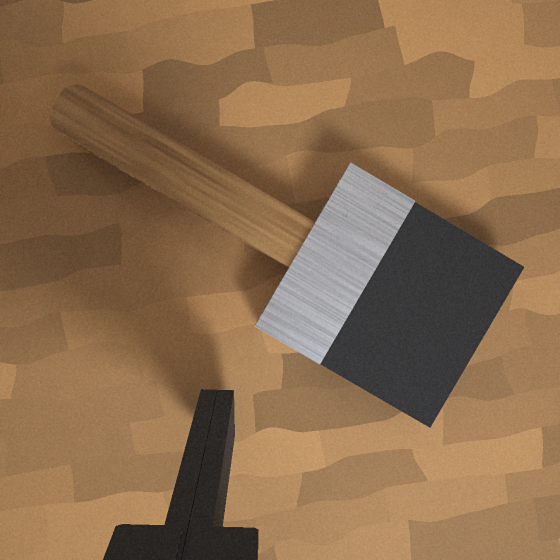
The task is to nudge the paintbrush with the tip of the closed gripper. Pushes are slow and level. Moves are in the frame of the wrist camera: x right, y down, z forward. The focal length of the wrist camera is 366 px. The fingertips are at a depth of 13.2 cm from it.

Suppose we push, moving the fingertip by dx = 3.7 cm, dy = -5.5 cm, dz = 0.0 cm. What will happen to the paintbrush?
It slides along with almost no turn.

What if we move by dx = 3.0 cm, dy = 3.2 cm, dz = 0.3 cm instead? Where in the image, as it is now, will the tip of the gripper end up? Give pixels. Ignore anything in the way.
(301, 498)

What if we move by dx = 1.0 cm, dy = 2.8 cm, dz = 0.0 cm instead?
(247, 491)
